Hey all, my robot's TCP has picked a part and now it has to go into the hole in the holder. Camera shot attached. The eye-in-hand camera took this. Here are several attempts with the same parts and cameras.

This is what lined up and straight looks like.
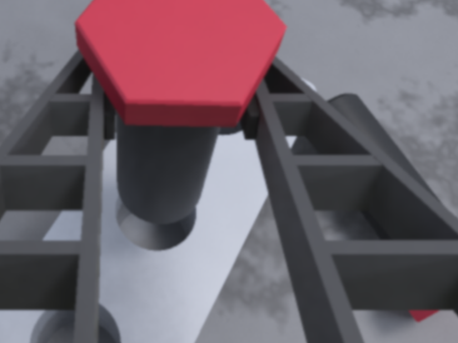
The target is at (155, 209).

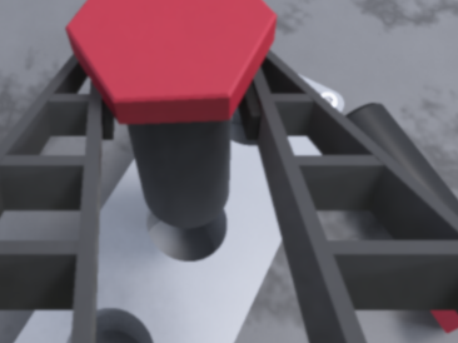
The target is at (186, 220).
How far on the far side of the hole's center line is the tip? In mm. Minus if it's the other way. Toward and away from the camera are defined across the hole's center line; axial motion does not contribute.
0.2
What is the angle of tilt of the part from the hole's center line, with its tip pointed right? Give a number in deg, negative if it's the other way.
8

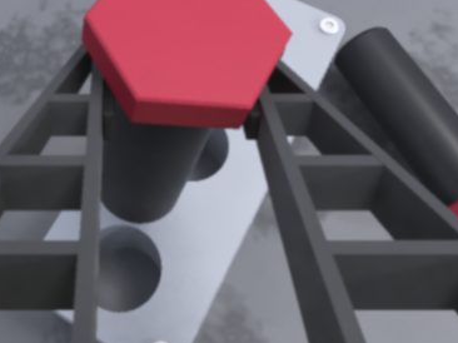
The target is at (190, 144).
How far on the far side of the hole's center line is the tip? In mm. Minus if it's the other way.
-19.7
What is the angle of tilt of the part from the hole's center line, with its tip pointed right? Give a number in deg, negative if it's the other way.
-10
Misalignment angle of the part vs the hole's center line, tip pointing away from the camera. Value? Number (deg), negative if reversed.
-5

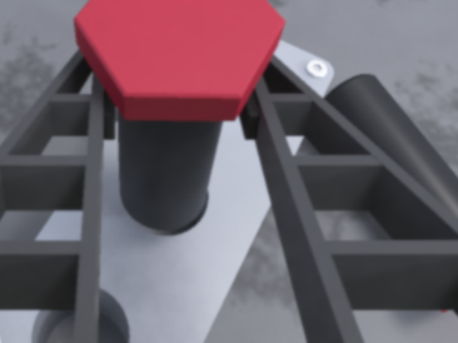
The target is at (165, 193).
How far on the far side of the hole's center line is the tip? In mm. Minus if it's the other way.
-2.3
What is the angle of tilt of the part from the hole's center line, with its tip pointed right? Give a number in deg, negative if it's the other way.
1
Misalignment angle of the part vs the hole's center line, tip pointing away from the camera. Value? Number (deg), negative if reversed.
-2

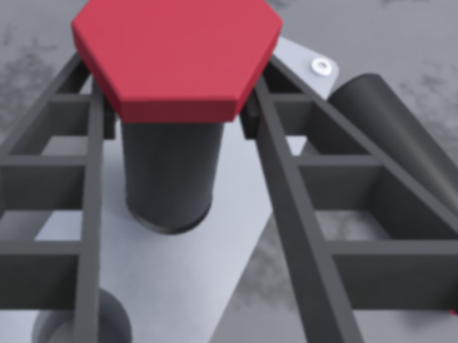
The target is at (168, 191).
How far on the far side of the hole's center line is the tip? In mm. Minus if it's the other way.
-0.2
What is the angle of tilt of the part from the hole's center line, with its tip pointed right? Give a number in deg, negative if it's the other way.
3

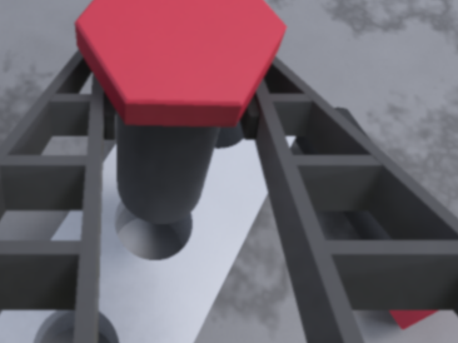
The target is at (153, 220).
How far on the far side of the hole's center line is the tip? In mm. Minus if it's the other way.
0.1
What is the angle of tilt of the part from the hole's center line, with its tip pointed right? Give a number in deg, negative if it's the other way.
1
